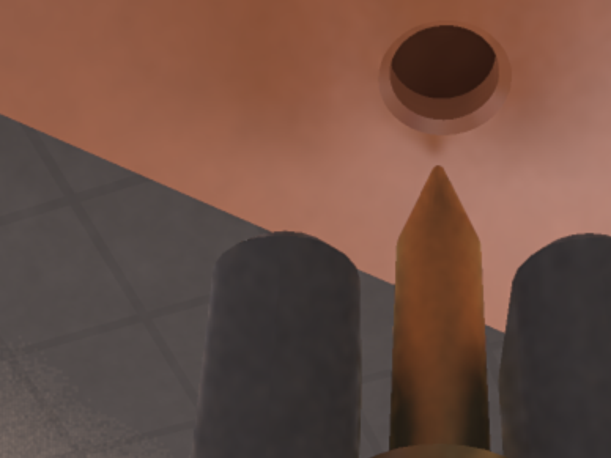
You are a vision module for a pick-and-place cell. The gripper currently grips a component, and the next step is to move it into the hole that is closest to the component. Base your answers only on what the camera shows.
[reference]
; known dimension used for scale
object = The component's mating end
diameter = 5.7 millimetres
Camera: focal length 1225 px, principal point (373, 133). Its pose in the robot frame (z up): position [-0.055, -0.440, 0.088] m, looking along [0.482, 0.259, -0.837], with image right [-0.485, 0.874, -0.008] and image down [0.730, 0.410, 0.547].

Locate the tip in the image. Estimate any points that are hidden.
(438, 169)
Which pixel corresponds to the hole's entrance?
(444, 79)
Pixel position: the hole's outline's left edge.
(389, 83)
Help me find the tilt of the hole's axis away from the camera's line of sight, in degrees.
31°
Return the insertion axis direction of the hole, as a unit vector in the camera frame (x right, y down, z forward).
[0.01, -0.55, 0.84]
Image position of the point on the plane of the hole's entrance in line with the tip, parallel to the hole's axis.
(437, 159)
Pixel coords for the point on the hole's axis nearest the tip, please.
(445, 88)
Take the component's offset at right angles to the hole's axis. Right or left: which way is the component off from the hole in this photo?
It's off to the left.
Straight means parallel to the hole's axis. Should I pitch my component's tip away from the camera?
Yes.
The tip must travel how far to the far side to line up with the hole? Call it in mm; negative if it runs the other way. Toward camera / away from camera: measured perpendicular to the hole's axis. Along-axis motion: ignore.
-6.8
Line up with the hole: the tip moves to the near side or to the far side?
Near side
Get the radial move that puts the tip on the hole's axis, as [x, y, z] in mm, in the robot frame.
[-6.1, -3.0, 0.0]
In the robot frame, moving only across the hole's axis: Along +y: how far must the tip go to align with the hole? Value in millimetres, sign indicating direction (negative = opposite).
-3.0
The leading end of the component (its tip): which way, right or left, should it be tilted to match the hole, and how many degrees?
Left, 2°
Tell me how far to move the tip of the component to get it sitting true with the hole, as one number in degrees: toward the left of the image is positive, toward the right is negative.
2°
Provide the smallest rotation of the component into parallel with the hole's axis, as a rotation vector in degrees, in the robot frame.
[0, -4, 0]
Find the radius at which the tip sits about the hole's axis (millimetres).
6.8 mm
